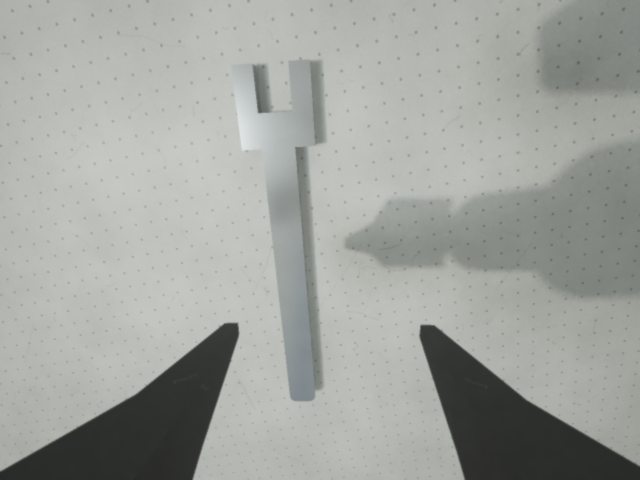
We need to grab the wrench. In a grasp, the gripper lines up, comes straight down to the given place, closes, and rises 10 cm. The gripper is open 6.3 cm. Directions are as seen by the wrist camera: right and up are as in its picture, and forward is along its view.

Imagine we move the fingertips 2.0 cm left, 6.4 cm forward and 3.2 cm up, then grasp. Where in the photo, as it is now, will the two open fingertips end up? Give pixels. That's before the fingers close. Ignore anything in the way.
(230, 238) and (346, 239)

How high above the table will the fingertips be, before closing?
0.3 cm

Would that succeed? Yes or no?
Yes
